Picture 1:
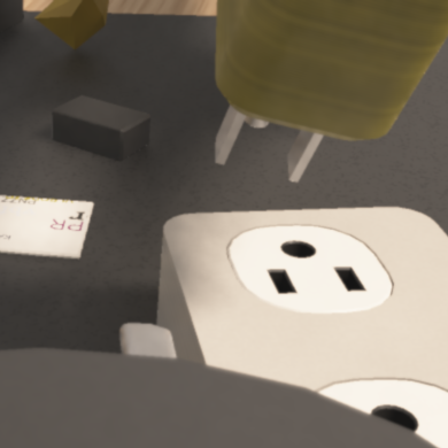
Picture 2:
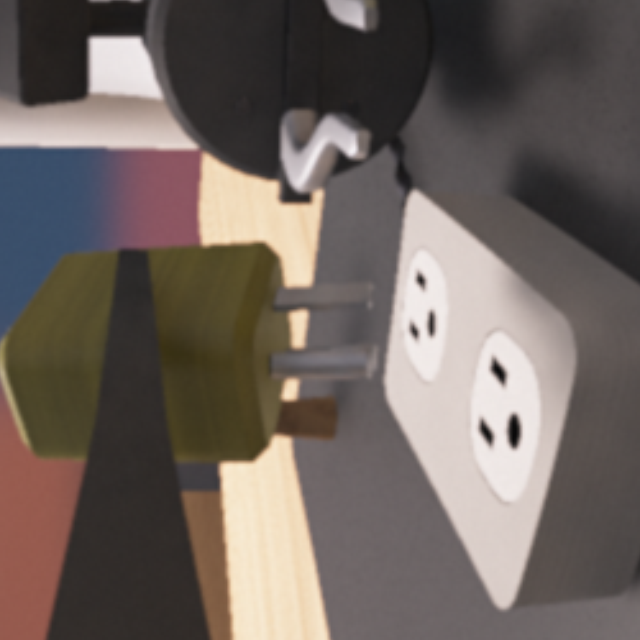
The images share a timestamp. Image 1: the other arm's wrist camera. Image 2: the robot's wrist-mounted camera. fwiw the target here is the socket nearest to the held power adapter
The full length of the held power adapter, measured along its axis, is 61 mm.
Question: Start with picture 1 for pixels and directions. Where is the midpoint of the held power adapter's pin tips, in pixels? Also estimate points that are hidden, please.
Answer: (254, 142)
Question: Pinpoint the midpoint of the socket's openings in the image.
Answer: (307, 265)
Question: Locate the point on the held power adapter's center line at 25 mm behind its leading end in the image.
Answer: (314, 18)
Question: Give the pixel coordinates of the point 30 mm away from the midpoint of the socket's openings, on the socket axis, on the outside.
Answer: (333, 116)
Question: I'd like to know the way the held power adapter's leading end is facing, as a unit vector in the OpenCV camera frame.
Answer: [-0.18, 0.63, 0.75]
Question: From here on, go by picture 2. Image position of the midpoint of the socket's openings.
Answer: (502, 415)
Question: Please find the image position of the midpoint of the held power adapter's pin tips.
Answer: (372, 343)
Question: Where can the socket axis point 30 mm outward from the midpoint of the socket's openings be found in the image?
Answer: (343, 417)
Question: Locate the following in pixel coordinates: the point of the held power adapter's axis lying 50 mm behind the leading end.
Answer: (96, 351)
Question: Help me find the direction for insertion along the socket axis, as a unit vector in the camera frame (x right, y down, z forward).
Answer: [1.00, 0.01, 0.01]
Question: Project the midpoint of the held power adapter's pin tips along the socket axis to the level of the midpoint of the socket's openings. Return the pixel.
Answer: (513, 344)
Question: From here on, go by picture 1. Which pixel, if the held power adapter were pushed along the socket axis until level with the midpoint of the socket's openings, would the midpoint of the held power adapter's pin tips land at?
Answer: (238, 270)
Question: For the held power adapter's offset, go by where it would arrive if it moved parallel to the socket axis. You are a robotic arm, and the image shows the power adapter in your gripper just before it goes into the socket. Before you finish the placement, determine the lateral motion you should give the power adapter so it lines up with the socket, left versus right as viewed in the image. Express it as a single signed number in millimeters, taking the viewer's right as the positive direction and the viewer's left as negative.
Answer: +12.3 mm
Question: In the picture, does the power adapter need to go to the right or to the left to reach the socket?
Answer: It needs to go to the right.
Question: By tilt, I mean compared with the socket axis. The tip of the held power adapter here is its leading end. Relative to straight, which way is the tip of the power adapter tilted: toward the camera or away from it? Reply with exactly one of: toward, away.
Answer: away
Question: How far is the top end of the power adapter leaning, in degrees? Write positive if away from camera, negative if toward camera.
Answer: -13°
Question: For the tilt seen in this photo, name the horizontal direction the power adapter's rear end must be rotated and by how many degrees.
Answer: Left, 15°
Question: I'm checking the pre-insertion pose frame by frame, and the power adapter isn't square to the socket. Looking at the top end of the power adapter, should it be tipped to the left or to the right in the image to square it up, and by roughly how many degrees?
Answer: To the left, about 15°
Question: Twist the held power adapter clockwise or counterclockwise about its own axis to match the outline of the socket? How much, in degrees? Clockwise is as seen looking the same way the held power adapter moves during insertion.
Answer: counterclockwise, 9 degrees
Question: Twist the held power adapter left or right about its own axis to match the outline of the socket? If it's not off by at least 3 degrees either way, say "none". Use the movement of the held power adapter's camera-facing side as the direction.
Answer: right
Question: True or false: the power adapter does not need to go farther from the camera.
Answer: False
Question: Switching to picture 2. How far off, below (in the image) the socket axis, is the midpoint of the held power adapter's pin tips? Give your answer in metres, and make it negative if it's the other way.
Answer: -0.0126
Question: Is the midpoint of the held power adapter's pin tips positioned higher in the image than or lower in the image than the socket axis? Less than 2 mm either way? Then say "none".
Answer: higher
